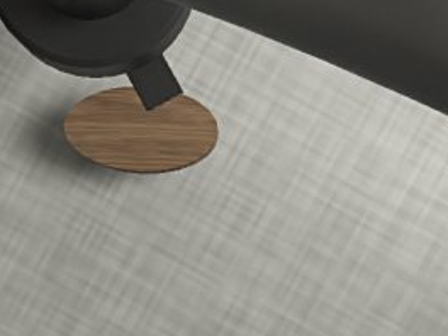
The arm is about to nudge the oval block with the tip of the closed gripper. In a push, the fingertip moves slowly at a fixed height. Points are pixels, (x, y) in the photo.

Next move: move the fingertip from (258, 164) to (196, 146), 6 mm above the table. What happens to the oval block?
It slides along with almost no turn.
